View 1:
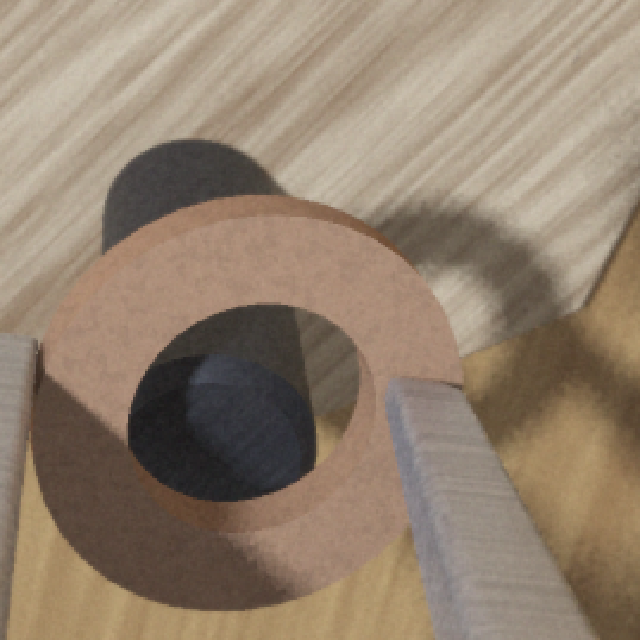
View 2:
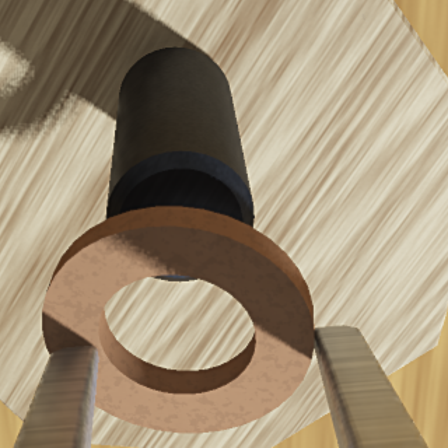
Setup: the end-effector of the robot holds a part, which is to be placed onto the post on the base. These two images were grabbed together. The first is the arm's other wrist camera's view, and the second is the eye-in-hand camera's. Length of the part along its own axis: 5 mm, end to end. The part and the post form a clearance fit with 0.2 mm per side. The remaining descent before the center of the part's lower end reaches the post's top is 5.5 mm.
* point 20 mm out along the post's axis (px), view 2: [183, 298]
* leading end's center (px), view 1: [241, 392]

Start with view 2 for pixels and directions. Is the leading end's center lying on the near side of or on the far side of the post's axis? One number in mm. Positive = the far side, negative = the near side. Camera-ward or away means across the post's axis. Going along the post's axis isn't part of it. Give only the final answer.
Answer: 13

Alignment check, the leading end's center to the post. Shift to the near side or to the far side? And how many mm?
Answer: near side, 13 mm

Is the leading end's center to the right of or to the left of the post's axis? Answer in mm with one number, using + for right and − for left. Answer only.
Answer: -1
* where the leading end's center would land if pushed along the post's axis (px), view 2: [179, 294]
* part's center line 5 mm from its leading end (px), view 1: [253, 420]
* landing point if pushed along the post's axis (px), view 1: [238, 359]
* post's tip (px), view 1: [206, 463]
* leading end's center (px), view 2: [180, 314]
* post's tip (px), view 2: [180, 224]
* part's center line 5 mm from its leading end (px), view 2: [176, 337]
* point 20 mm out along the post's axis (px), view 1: [216, 606]

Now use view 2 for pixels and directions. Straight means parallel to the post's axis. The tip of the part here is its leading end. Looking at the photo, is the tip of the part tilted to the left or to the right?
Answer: To the right.

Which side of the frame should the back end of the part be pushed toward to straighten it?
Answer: Right

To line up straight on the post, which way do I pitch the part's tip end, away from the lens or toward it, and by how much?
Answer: Away from the lens, 7°

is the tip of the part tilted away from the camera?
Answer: no

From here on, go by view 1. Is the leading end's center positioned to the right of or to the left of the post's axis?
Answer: right
